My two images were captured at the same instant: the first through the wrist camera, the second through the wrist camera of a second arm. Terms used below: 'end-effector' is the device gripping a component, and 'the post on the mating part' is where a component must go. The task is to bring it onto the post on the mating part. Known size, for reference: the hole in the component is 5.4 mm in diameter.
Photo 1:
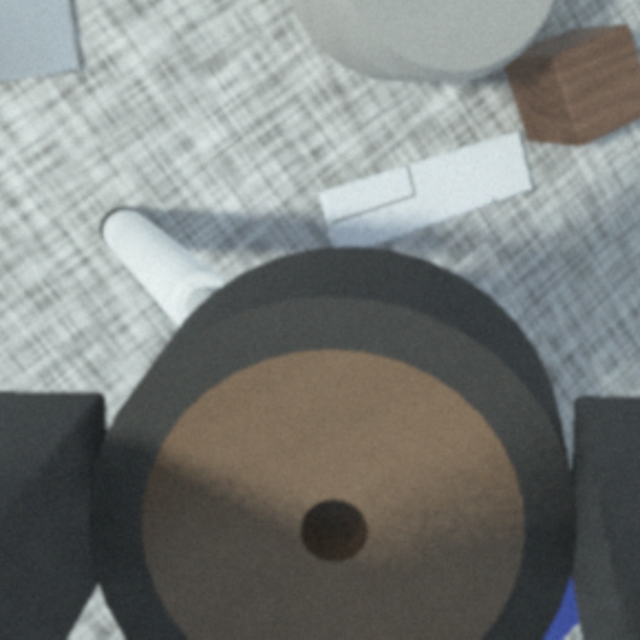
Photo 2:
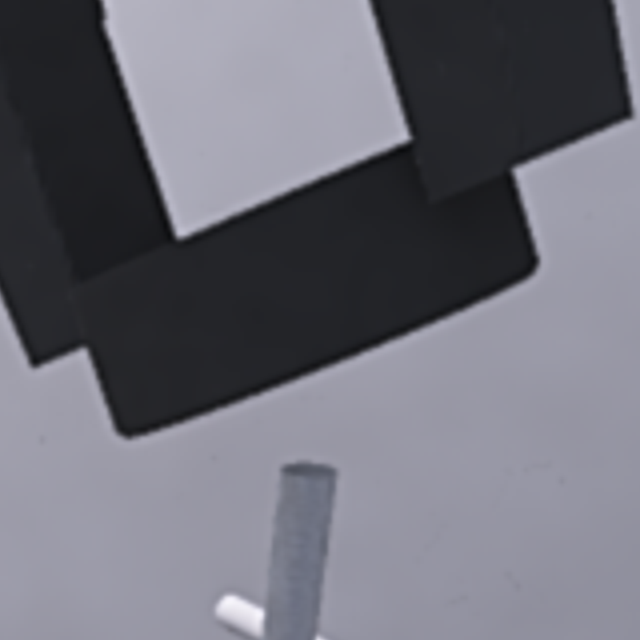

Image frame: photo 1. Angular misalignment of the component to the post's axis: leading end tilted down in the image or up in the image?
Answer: Up
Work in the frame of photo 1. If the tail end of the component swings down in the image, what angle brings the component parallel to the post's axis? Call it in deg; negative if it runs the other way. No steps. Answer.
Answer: -7.9
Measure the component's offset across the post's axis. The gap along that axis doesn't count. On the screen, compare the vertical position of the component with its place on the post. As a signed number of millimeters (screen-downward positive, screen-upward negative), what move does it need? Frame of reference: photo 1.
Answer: -1.1 mm
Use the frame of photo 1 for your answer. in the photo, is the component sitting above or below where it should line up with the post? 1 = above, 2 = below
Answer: 2
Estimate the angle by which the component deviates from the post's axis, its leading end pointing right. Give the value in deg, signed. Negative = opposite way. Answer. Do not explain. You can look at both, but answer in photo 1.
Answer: 25.0
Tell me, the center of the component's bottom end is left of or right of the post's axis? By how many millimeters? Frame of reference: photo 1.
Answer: 0.9 mm right
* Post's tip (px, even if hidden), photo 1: [310, 403]
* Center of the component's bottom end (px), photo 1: [352, 445]
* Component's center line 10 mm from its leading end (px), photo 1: [339, 503]
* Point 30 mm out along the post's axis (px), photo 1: [428, 514]
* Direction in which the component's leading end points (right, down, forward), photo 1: [-0.02, -0.16, 0.99]
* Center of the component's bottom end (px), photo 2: [323, 358]
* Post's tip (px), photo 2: [309, 470]
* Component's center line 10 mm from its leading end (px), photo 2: [288, 247]
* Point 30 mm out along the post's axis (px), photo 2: [353, 116]
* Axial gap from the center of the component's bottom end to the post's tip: 10.3 mm
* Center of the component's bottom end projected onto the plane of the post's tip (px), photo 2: [309, 474]
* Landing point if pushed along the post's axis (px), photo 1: [319, 413]
